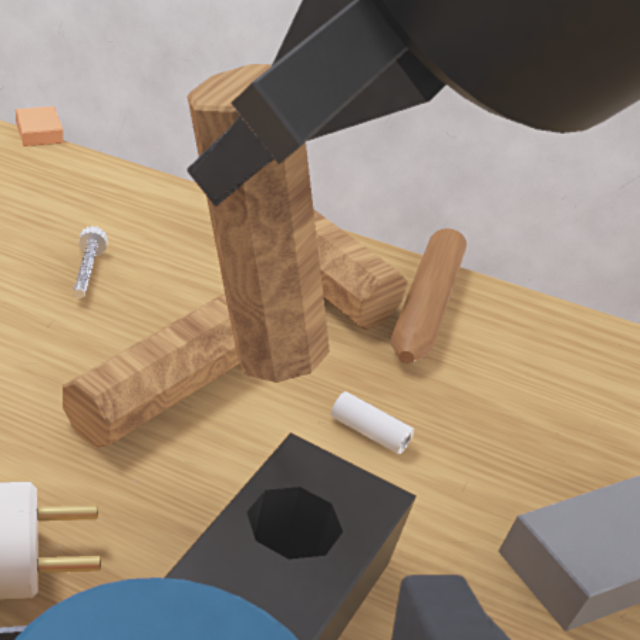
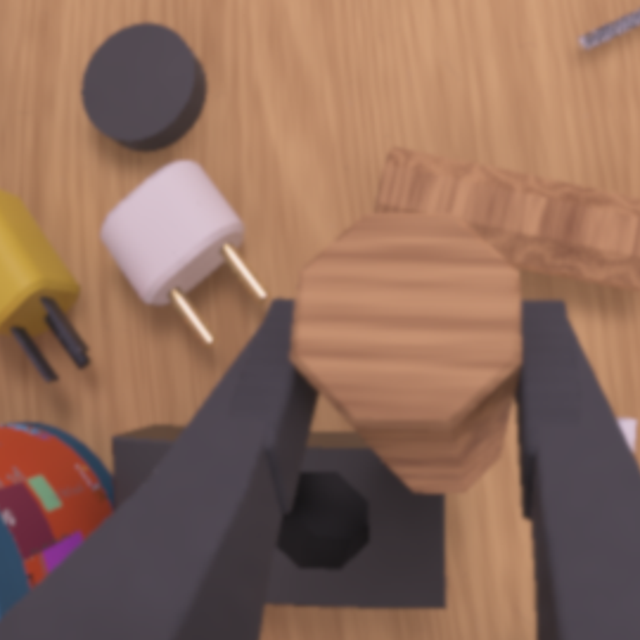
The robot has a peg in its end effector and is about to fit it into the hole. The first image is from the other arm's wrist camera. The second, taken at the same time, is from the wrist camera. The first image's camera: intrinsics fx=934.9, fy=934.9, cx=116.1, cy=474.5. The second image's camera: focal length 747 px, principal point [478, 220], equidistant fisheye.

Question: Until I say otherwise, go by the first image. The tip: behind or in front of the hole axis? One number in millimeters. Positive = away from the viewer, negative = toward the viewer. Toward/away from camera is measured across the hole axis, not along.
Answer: 36
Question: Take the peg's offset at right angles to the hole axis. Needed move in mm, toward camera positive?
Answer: 36 mm
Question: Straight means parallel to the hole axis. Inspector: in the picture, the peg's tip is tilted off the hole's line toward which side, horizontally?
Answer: Right
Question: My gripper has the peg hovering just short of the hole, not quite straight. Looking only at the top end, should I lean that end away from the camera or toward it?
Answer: Toward the camera.
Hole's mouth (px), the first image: [294, 521]
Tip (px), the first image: [282, 356]
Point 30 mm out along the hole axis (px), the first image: [315, 445]
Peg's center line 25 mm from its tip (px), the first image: [270, 278]
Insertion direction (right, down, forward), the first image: [-0.03, 0.67, 0.74]
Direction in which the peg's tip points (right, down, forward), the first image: [0.24, 0.73, 0.64]
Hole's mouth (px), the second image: [317, 521]
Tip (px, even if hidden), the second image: [440, 434]
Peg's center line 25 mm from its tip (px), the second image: [433, 409]
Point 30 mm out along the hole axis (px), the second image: [297, 555]
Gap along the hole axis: 26 mm
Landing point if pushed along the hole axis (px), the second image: [438, 420]
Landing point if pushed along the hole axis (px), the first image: [268, 423]
